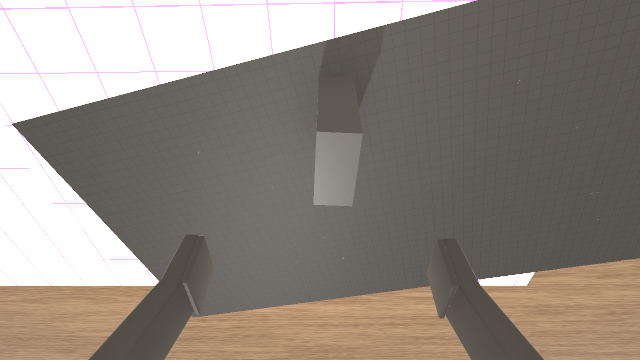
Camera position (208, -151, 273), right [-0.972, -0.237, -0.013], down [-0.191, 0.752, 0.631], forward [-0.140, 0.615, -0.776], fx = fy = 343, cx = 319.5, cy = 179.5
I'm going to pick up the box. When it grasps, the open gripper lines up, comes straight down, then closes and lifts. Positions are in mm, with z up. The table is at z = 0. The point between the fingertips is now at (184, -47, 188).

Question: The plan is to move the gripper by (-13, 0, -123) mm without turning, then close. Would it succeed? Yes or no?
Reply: Yes
